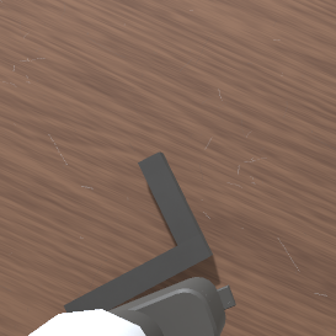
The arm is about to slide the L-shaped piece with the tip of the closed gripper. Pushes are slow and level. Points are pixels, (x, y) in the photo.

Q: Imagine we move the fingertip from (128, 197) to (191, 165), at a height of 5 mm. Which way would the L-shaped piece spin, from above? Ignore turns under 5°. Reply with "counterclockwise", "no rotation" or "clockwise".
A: clockwise
